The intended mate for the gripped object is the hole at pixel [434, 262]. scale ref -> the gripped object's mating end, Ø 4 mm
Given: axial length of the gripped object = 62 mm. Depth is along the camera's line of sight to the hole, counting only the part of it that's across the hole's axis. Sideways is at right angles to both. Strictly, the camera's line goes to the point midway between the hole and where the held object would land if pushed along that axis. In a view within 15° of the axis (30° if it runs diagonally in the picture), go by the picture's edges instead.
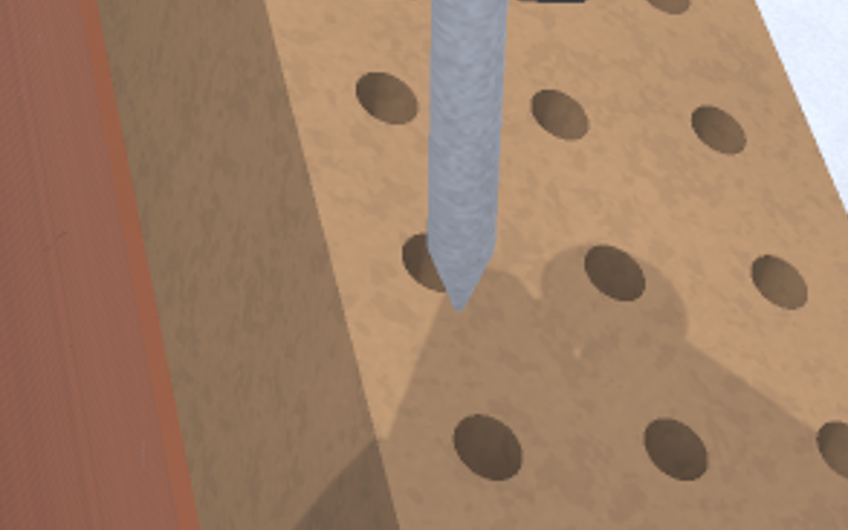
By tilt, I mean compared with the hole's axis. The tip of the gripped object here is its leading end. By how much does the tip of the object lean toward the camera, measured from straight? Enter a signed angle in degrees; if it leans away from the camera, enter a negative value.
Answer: -11.4°
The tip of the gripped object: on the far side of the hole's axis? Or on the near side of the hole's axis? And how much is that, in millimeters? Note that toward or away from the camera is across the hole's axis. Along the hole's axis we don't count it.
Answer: Near side, 7 mm
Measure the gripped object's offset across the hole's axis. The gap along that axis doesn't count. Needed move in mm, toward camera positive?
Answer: -7 mm
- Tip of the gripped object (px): (459, 307)
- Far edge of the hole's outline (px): (449, 242)
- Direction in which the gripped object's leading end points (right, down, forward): [-0.04, 0.71, 0.71]
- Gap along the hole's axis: 5 mm
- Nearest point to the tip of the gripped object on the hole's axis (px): (467, 215)
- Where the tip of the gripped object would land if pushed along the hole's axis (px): (425, 354)
